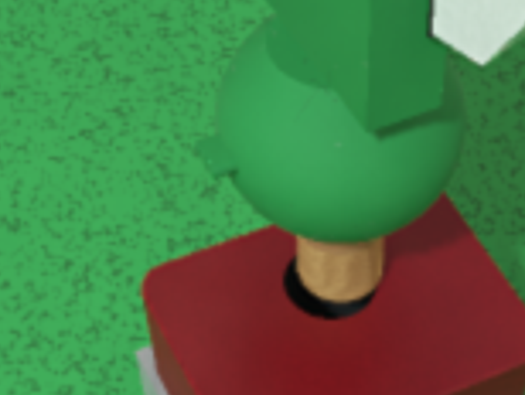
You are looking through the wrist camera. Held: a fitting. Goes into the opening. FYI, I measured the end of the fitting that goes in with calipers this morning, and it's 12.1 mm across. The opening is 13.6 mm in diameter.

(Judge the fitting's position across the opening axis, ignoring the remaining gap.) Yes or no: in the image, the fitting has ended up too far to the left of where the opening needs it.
No

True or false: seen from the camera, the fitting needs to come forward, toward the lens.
True

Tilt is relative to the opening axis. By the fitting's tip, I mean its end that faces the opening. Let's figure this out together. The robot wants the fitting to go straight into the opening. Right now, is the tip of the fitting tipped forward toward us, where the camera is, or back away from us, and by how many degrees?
Forward toward us, 3.0 degrees.

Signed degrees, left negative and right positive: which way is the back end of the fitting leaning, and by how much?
-3.1°
